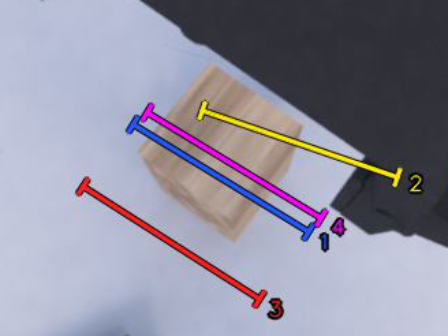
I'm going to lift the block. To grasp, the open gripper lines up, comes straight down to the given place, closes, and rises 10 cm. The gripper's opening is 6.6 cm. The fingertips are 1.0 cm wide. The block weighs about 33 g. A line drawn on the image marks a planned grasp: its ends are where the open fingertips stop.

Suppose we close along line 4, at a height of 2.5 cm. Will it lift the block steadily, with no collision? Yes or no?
Yes
